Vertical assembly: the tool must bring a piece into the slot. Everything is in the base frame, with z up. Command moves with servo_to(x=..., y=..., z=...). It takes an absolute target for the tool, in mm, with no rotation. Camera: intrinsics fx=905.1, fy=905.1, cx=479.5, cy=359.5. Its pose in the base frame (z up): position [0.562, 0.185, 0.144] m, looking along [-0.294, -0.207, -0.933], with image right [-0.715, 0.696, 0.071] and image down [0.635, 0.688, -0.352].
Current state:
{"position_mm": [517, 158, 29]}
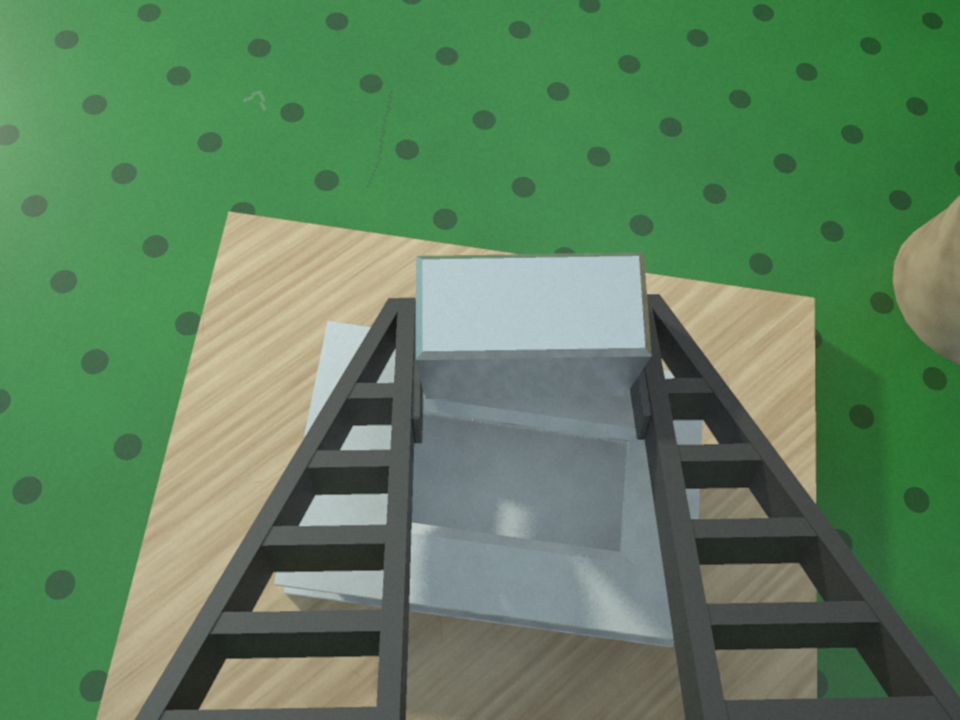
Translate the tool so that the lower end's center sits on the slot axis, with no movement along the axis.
servo_to(x=529, y=170, z=29)

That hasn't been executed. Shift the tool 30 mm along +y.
servo_to(x=517, y=188, z=29)
